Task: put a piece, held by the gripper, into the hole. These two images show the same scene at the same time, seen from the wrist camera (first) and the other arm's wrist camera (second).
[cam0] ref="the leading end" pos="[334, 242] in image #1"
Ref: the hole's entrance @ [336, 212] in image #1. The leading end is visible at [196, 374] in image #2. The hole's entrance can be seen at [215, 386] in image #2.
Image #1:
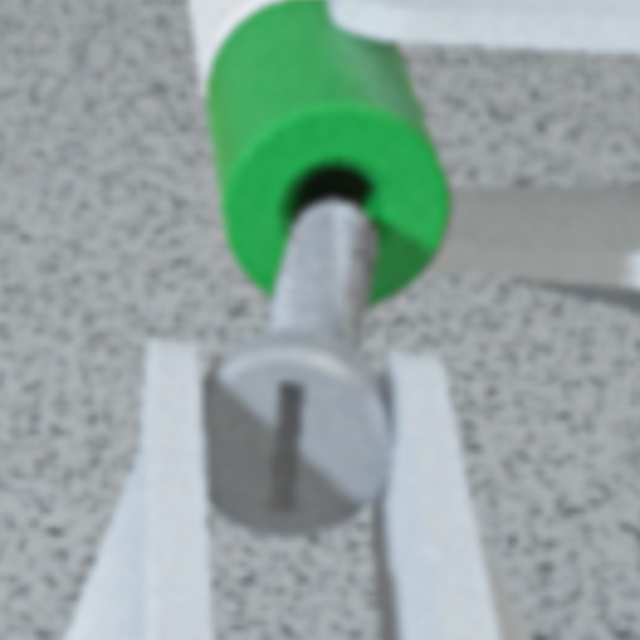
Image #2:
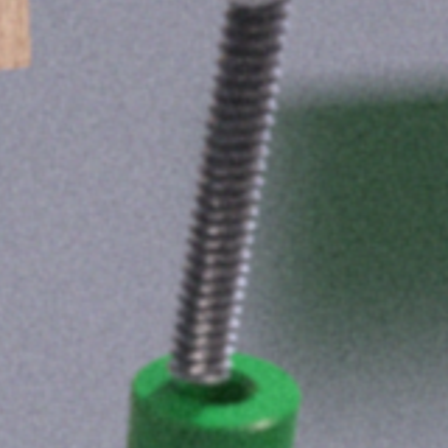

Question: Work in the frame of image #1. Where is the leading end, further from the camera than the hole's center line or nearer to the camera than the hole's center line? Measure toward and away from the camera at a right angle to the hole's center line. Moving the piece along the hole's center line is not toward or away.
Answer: Further
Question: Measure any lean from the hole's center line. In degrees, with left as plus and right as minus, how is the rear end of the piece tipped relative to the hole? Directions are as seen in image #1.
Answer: +7°
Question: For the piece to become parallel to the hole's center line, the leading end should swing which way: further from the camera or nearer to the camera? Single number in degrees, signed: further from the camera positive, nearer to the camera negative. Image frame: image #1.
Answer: -7
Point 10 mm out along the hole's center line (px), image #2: [225, 287]
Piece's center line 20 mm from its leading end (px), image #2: [232, 158]
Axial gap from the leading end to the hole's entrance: 1.2 mm
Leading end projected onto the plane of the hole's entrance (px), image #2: [195, 385]
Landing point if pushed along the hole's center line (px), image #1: [333, 236]
